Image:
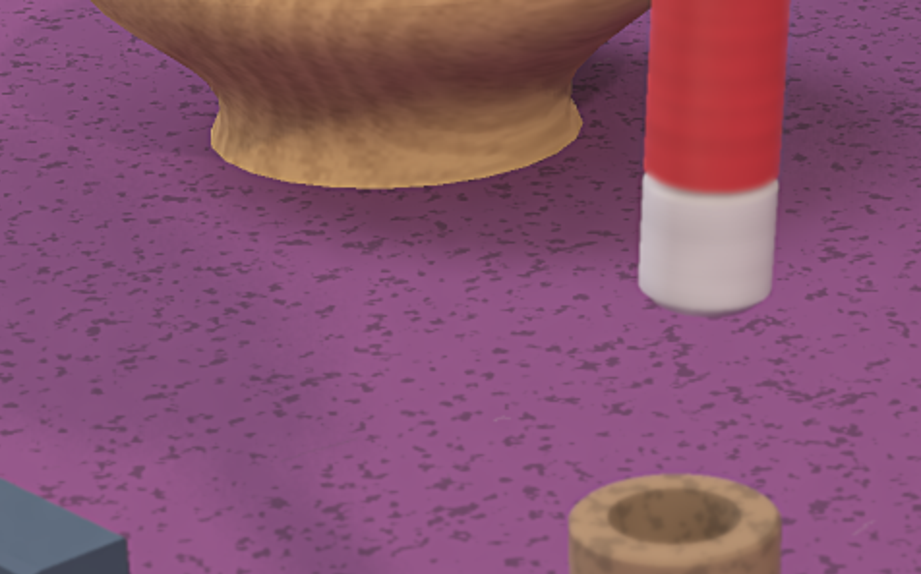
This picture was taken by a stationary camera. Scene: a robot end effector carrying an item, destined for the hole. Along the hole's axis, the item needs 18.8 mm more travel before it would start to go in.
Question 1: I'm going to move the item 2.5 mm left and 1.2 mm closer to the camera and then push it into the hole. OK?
Not yet. Tilt the item's top 3.1° left, pivoting on its lower end. Then make that move, and guide it straight in.

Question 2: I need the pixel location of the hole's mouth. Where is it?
[674, 515]

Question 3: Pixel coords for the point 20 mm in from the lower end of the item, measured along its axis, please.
[717, 55]

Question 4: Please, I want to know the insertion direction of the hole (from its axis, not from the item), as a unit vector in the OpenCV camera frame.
[0.04, 0.90, 0.44]

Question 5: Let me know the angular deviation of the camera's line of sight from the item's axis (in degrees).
67.3°

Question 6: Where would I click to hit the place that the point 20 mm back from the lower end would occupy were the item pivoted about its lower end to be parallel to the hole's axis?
[703, 52]

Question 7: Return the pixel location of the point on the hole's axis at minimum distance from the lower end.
[672, 301]

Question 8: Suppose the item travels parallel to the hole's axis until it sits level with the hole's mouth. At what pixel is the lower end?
[704, 509]
